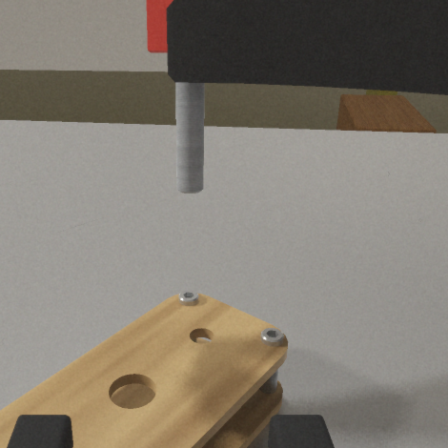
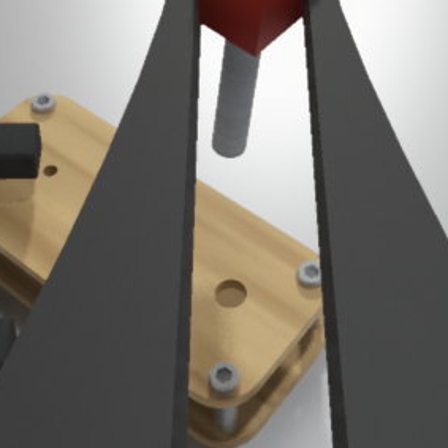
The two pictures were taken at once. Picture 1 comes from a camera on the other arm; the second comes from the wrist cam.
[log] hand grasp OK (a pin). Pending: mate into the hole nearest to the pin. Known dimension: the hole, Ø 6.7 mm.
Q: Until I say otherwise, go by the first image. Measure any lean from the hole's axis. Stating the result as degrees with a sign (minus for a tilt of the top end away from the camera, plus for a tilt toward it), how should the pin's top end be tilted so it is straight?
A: +7°
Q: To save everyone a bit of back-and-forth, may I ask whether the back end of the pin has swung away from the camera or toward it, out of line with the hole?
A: Away
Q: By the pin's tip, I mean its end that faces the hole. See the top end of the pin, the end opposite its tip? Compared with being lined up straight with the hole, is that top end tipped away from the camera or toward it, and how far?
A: Away from the camera, 7 degrees.
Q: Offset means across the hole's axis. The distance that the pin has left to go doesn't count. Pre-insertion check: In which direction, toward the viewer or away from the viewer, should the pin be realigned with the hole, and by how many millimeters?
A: Toward the viewer, 0.8 mm
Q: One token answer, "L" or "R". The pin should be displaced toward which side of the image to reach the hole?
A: R
